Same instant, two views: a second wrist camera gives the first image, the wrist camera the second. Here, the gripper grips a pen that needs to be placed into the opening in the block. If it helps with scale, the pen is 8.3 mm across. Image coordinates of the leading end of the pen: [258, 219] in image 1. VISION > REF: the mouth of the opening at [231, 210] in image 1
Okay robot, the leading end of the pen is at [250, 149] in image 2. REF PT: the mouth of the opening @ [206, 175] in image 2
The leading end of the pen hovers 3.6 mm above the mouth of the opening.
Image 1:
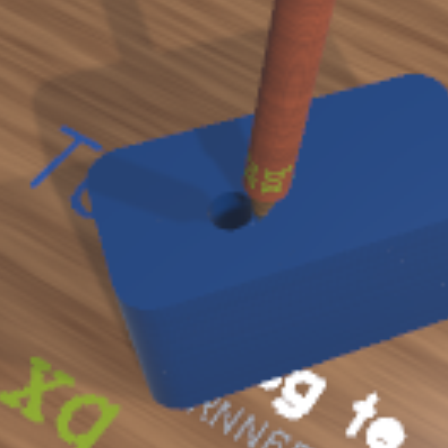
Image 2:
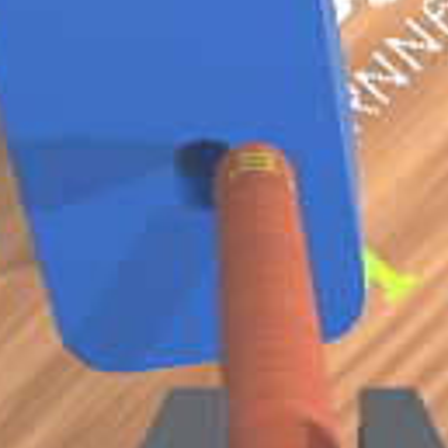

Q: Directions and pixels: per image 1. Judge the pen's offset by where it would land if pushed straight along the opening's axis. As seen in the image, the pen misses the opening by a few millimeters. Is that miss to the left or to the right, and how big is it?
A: To the right, 4.9 mm
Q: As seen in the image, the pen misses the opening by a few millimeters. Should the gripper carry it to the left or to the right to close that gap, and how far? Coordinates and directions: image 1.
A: To the left, 4.9 mm
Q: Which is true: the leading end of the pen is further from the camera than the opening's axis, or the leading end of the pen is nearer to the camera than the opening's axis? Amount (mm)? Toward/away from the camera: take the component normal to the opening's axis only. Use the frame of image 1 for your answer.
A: Nearer, 5.0 mm
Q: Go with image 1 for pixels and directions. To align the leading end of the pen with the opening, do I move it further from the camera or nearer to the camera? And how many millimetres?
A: Further, 5.0 mm
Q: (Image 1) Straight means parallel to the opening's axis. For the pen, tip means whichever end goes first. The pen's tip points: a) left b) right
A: a
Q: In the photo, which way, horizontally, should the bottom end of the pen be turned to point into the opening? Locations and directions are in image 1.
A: Right
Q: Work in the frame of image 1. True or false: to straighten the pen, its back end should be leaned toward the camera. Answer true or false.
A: false
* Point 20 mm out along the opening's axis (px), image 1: [222, 149]
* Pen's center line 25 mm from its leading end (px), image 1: [274, 143]
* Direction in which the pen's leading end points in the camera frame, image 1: [-0.26, 0.57, 0.78]
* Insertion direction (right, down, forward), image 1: [-0.11, 0.60, 0.79]
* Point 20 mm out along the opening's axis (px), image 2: [198, 257]
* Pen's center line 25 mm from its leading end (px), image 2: [257, 217]
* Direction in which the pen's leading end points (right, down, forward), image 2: [-0.05, -0.47, 0.88]
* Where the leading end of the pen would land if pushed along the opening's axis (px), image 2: [251, 135]
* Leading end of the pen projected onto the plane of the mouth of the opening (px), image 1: [259, 229]
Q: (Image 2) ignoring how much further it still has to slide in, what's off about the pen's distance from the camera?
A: it's too close
